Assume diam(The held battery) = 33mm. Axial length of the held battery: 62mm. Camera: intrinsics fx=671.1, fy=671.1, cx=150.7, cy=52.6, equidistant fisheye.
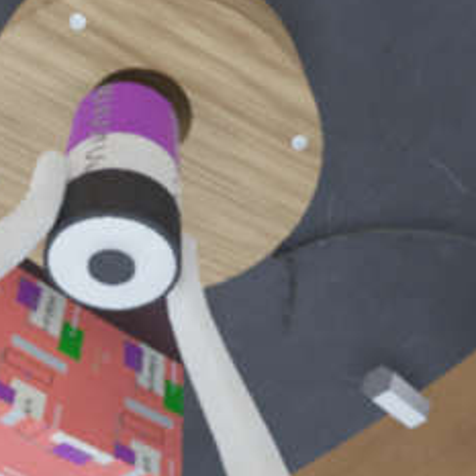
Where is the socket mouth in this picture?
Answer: [138, 116]

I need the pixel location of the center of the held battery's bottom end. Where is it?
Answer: [125, 128]

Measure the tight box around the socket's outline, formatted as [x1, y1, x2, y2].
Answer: [85, 67, 192, 161]

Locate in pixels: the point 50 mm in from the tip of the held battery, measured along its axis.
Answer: [114, 235]

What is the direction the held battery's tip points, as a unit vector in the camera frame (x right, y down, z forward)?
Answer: [0.02, -0.43, 0.90]

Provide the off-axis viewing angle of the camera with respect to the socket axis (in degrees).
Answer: 29.4 deg

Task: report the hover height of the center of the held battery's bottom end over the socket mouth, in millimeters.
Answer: 5.3 mm

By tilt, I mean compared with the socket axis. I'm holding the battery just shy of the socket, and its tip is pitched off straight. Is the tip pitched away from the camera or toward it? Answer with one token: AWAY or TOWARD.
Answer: TOWARD

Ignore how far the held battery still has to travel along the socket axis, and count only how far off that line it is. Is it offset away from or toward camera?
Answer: Away

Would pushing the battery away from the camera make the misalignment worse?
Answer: Yes
